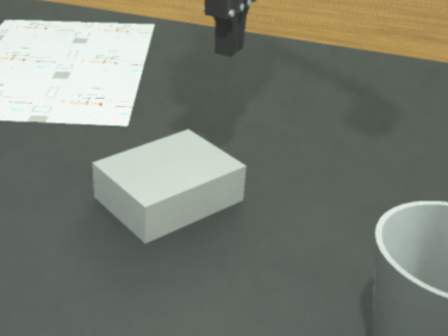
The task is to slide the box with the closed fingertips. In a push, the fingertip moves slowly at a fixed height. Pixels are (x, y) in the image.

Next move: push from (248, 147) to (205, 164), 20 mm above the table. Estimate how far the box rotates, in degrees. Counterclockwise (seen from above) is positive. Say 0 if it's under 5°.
0
